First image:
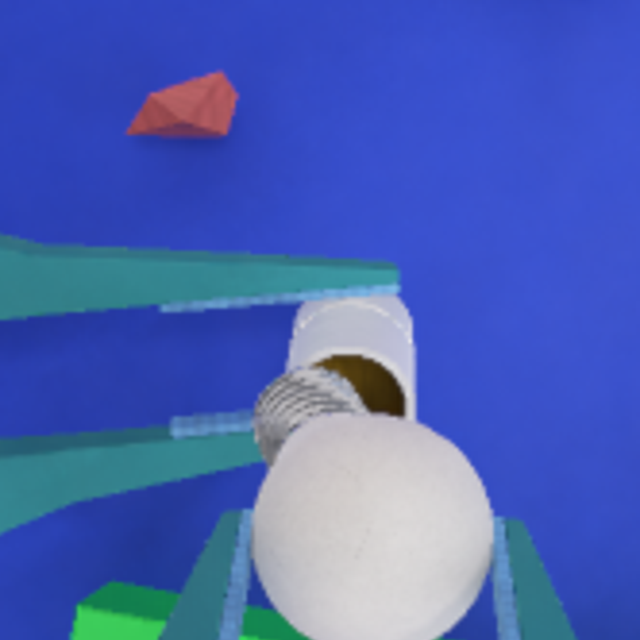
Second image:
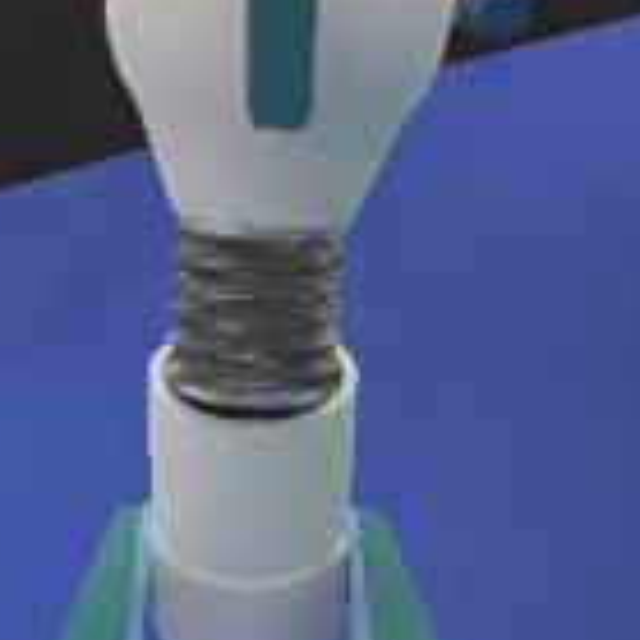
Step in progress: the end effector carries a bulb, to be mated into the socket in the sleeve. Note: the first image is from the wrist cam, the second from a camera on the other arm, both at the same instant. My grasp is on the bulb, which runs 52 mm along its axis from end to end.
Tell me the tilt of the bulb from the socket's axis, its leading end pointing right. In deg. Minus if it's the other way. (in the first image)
-17
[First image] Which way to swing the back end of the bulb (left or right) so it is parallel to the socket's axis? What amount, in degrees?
left, 17 degrees
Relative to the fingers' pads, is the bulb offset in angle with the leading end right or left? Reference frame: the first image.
left
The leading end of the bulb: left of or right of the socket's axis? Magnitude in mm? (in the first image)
left, 6.5 mm
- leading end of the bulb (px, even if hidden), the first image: [304, 415]
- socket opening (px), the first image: [348, 408]
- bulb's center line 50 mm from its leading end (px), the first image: [403, 589]
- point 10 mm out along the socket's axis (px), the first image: [346, 436]
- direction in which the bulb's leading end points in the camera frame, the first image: [-0.32, -0.42, 0.85]
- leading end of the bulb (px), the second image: [250, 386]
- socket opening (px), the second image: [253, 371]
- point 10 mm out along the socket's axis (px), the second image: [255, 284]
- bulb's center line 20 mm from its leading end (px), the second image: [265, 180]
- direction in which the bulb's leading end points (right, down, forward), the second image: [-0.07, 0.97, 0.24]
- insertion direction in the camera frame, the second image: [-0.03, 0.86, 0.51]
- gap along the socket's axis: 2.4 mm
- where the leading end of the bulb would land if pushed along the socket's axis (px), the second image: [250, 407]
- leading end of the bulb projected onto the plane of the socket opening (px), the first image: [305, 408]
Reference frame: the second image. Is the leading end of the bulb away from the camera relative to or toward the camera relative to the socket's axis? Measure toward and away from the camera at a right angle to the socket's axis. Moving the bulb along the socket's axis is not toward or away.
toward
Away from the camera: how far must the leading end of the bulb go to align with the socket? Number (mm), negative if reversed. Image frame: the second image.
+6.6
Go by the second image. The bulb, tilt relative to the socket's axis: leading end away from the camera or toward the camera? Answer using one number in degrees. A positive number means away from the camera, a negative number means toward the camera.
-17
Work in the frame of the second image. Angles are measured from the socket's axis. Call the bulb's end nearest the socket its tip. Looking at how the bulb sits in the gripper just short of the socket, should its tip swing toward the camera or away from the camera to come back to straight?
Its tip should swing 17° away from the camera.
